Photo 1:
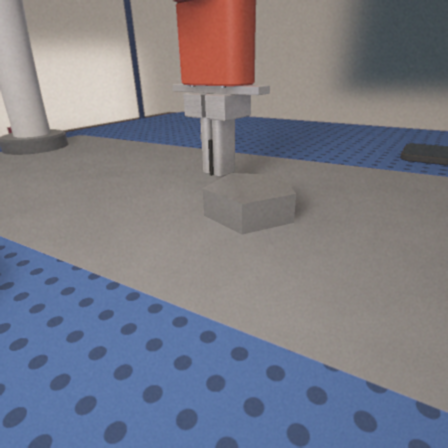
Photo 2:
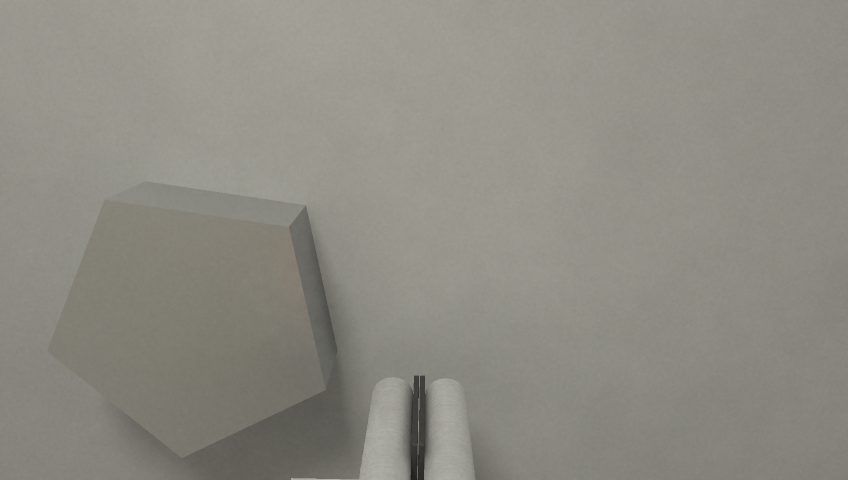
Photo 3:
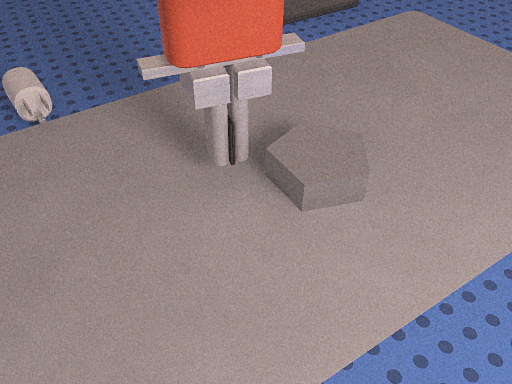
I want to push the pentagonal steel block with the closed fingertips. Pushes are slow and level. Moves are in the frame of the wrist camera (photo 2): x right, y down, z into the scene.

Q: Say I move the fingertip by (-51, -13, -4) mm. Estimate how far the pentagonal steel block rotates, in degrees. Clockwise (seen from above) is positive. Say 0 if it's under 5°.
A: 18

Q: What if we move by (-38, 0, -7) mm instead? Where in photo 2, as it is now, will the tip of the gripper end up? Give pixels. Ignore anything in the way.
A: (269, 423)
